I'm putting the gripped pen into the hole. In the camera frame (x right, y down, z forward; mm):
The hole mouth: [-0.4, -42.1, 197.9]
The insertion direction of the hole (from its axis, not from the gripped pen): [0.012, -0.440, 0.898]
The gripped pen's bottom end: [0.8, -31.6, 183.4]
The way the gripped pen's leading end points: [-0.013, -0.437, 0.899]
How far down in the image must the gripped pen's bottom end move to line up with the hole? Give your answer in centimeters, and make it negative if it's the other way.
-0.31
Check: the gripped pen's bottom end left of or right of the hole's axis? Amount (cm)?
0.14 cm right
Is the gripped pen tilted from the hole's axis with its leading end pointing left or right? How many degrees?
1 degree left
